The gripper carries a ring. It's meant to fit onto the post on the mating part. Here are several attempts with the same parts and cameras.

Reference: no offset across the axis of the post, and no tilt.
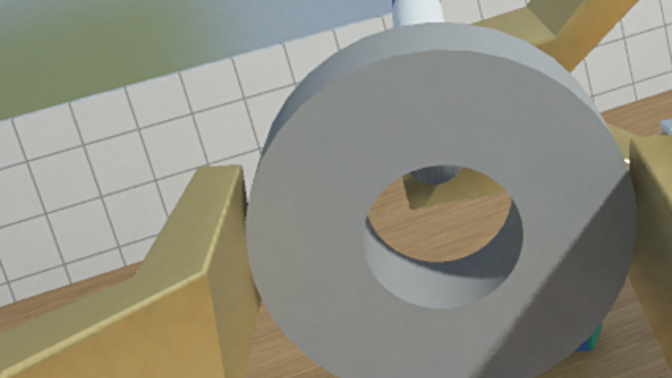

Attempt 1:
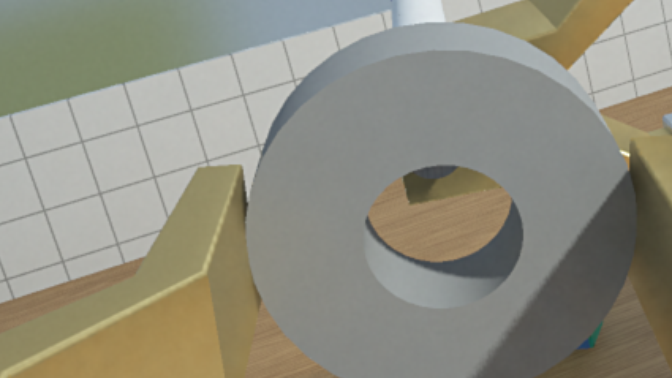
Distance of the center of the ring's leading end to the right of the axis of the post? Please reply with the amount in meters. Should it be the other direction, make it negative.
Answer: 0.0000
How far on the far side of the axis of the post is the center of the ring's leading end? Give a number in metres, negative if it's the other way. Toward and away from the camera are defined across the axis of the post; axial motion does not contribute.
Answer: 0.0018
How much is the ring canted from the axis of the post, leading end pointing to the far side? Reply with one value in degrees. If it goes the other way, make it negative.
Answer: 0
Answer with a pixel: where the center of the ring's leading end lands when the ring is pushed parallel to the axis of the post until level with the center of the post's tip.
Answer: [434, 161]

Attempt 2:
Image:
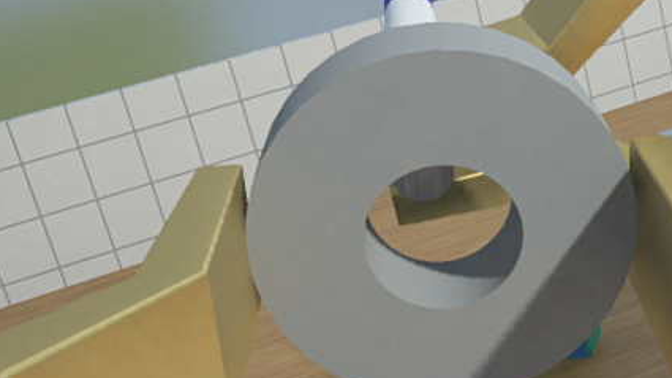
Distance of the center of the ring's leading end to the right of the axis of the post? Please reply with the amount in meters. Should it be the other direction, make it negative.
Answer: 0.0020
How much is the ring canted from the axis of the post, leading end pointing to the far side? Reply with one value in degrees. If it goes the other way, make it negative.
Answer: 0
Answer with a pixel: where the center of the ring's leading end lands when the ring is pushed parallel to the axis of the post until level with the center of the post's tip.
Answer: [435, 171]

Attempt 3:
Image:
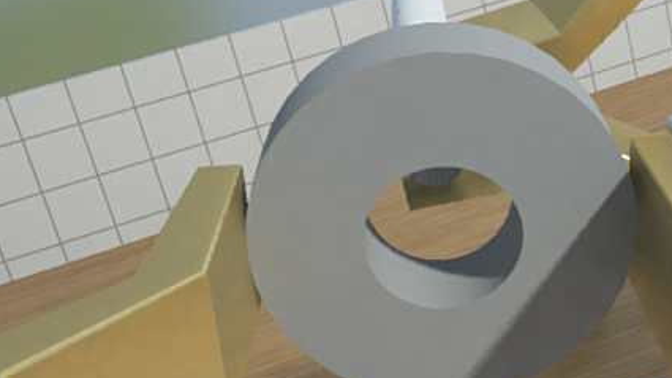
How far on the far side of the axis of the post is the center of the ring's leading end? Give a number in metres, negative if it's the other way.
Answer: 0.0014
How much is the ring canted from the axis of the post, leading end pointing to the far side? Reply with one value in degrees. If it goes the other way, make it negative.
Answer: 0
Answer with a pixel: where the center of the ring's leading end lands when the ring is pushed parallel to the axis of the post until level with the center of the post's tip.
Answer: [435, 166]

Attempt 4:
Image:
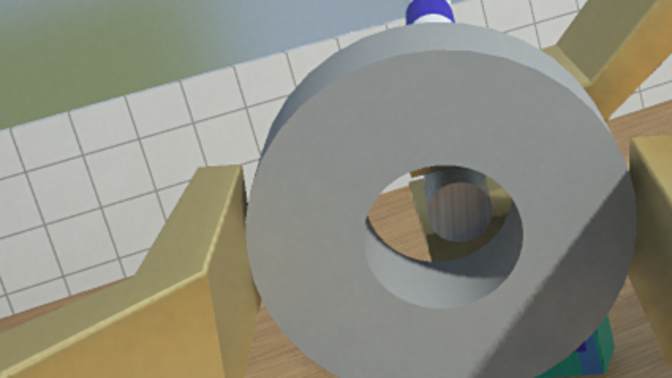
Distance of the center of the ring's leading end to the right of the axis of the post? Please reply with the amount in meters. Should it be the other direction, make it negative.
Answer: -0.0028
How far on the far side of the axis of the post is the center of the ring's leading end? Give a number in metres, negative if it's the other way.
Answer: -0.0033
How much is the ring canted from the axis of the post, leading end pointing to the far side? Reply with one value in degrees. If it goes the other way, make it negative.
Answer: 0
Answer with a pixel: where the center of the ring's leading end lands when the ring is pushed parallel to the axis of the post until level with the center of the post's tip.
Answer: [438, 195]
